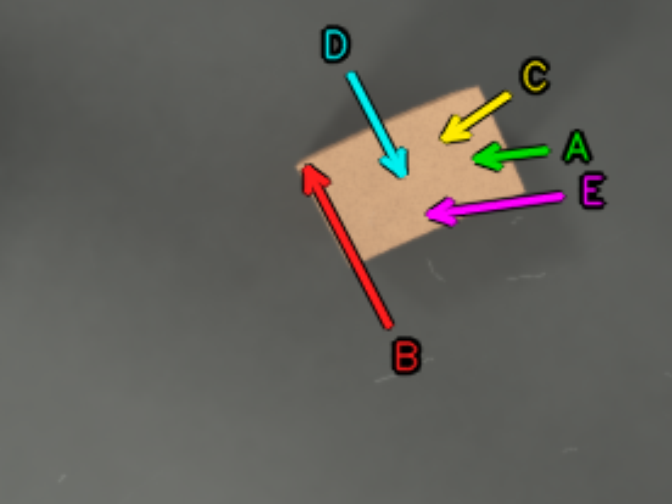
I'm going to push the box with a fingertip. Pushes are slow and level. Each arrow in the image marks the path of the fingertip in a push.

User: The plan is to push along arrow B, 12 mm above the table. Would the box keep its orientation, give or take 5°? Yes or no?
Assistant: No
